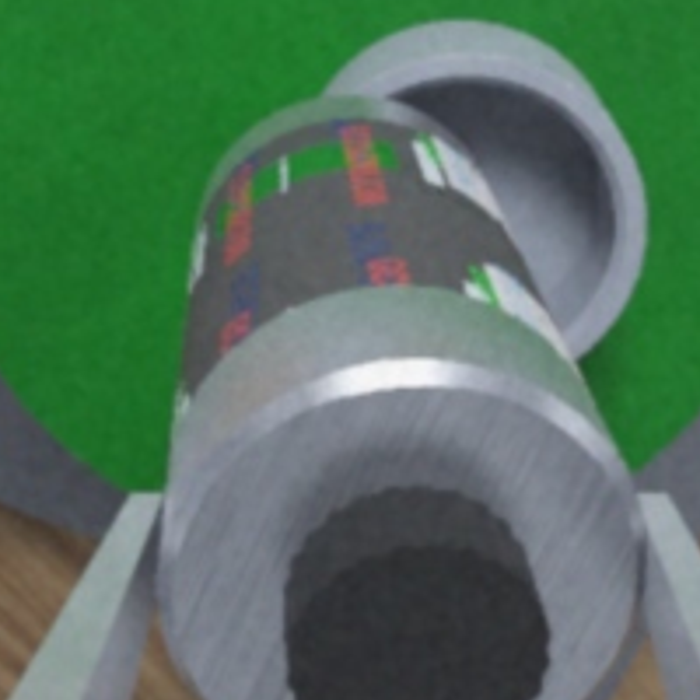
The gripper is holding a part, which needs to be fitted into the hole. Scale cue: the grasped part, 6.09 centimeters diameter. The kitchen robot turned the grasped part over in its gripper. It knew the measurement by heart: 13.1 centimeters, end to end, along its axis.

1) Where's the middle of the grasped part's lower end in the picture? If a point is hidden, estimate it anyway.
(346, 235)

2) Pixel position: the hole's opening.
(465, 232)

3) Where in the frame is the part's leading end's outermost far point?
(349, 360)

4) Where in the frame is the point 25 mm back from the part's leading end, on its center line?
(354, 284)

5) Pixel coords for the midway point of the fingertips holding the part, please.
(399, 517)

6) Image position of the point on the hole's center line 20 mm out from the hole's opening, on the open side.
(470, 266)

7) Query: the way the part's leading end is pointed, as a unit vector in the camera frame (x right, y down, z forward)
[-0.10, -0.31, 0.95]

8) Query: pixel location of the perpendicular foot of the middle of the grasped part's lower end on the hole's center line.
(466, 240)

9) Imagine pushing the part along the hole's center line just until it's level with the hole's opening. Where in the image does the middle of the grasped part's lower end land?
(347, 228)

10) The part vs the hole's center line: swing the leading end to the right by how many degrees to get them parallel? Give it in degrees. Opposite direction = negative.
6

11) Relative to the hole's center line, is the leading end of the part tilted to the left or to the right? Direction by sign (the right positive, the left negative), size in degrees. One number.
-6

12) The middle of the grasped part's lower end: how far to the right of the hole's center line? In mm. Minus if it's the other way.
-24.6

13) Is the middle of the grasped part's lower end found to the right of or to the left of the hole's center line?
Left

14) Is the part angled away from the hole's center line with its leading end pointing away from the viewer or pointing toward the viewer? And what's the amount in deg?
2° toward

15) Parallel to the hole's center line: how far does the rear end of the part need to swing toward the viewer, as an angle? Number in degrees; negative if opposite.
2
